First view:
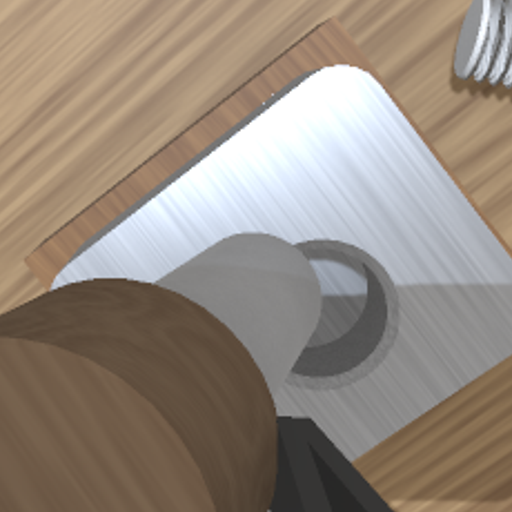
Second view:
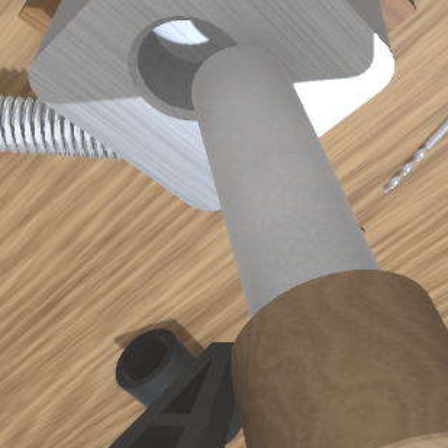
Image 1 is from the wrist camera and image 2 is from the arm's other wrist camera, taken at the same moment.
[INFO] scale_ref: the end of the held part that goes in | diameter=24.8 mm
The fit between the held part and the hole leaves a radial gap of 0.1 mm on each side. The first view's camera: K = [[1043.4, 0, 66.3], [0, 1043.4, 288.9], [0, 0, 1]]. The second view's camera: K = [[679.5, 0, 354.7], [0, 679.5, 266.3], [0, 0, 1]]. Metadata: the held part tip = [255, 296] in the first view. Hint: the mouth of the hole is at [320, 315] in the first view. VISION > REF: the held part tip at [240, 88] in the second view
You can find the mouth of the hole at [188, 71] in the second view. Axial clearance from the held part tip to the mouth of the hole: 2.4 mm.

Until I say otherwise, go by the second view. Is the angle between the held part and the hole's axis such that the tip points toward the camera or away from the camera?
away

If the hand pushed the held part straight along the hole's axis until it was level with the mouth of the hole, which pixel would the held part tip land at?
[240, 82]

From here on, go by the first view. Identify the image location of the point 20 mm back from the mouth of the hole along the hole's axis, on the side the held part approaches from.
[332, 341]

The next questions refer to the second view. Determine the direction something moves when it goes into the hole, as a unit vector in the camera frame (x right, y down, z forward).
[-0.08, -0.72, 0.69]

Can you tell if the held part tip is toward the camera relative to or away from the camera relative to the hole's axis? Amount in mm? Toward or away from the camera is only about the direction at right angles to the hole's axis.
1 mm away

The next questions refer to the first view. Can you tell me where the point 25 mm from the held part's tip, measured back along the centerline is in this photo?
[227, 324]

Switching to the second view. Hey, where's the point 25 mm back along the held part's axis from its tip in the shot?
[261, 144]

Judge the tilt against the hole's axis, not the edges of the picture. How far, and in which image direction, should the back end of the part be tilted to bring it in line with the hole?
12° to the left

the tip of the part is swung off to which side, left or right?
left

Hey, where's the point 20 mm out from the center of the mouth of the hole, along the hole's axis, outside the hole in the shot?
[181, 117]

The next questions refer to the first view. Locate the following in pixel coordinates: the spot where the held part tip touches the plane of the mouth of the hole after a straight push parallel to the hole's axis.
[254, 294]

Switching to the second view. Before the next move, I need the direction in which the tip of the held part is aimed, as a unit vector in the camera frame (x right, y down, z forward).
[-0.30, -0.69, 0.66]
